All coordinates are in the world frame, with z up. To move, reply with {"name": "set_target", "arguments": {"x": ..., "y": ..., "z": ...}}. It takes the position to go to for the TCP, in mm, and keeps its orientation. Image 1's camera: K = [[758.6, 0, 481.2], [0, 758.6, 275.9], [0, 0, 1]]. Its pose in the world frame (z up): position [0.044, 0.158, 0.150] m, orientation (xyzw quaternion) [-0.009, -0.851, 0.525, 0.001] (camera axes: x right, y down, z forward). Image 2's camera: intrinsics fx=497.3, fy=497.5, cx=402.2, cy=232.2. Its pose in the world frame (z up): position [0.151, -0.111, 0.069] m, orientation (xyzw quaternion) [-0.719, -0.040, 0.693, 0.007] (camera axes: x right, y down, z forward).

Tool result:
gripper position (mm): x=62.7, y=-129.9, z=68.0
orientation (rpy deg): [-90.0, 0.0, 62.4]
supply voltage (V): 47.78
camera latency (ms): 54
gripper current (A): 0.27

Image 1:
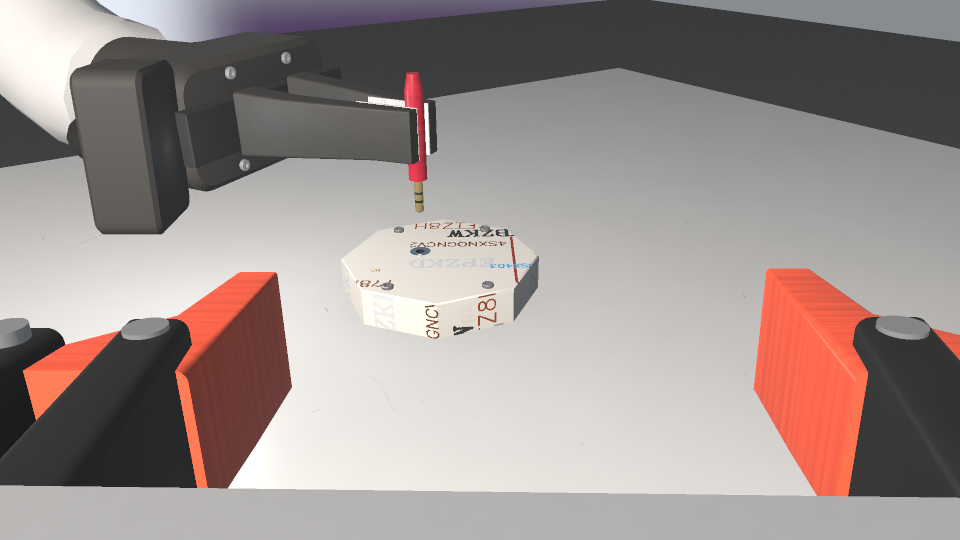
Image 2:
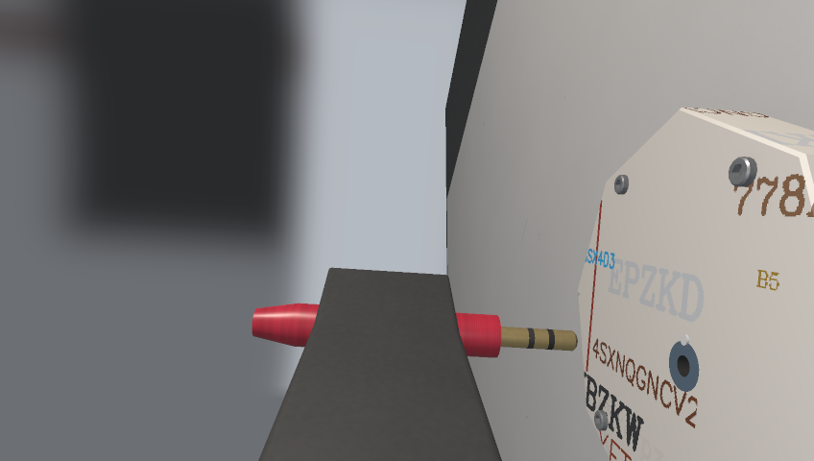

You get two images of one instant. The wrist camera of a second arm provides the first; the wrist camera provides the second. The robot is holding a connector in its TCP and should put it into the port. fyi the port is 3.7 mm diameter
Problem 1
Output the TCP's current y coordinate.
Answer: -129.9 mm

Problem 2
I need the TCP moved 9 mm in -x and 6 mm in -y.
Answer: {"name": "set_target", "arguments": {"x": 53.7, "y": -135.9, "z": 68.0}}

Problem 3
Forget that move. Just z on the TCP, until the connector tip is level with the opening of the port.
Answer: {"name": "set_target", "arguments": {"x": 62.7, "y": -129.9, "z": 48.6}}
